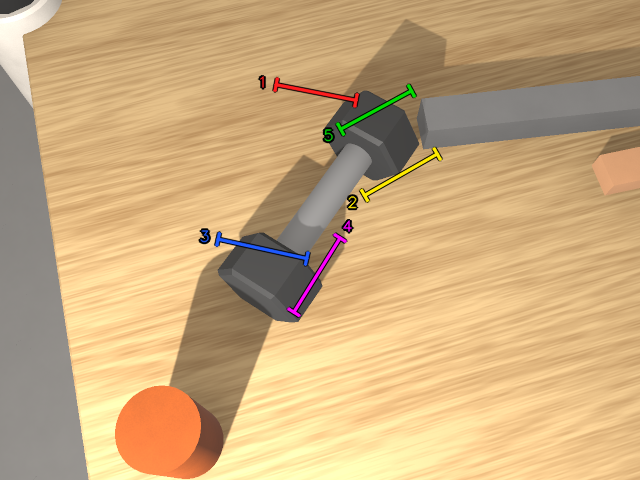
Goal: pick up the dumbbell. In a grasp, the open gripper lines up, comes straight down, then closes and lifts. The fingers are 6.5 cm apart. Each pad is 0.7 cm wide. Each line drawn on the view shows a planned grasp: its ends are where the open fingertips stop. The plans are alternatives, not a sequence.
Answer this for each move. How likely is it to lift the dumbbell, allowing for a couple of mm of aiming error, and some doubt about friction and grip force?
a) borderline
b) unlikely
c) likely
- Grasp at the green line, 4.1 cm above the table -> b
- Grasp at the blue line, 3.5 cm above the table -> b
